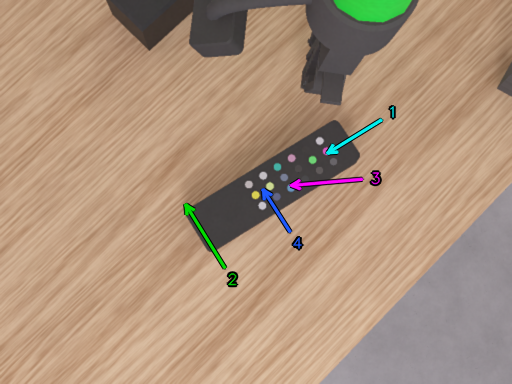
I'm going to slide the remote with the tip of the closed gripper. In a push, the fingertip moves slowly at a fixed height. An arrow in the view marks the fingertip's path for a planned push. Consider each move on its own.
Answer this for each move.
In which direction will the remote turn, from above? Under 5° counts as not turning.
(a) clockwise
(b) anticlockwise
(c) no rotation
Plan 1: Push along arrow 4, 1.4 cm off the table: a
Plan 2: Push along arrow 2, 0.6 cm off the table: a
